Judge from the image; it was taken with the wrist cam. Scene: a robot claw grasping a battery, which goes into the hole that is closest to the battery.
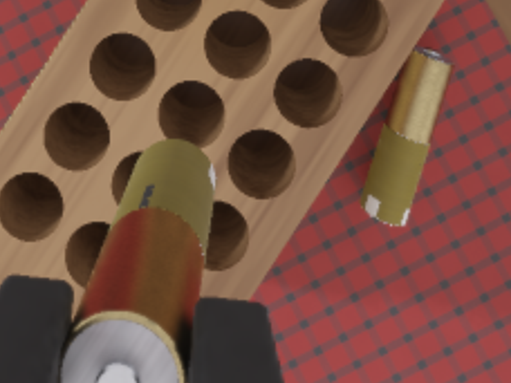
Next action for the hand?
Swing the battery's rear end 2° right, pivoting on its tip. Shift the battery 1.0 mm right and 3.7 mm away from the camera. Then push it straight in.
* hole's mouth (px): x=191, y=115
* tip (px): x=174, y=180
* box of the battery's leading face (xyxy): [133, 137, 215, 223]
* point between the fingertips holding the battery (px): x=130, y=341
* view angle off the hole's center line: 19°
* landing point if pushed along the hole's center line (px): x=189, y=97
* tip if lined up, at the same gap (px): x=176, y=203
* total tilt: 2°
